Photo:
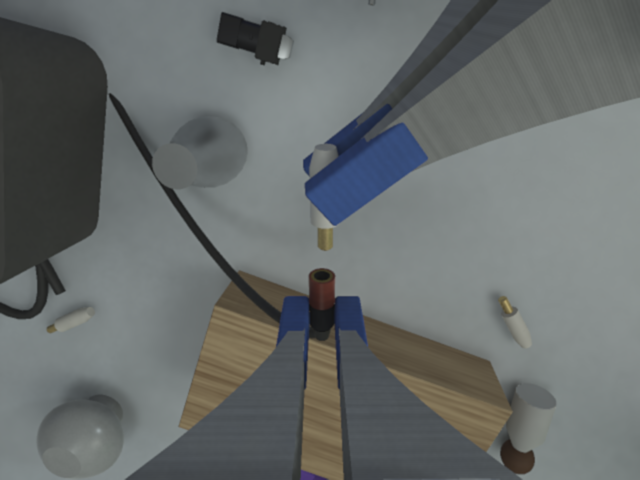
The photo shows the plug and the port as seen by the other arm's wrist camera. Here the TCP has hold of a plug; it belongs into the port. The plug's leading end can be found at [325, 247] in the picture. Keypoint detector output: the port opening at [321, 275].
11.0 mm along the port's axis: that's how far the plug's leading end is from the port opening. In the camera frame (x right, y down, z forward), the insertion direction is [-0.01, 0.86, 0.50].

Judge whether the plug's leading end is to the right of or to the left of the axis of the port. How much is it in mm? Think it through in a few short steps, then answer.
Tip at [325, 247], port at [321, 275]
Gap along the axis ≈ 11.0 mm
Pushed straight in, it lands at [325, 272]
Its miss has a component of 3.2 px right
Scale that way ≈ 2.71 px/mm
Offset = 3.2 / 2.71 = 1.2 mm
Final answer: 1.2 mm right
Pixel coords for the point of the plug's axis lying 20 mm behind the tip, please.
[325, 197]
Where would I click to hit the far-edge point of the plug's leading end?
[325, 245]
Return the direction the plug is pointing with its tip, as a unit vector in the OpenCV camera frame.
[-0.01, 0.86, 0.51]
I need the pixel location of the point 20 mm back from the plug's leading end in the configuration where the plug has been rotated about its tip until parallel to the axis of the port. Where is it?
[325, 197]
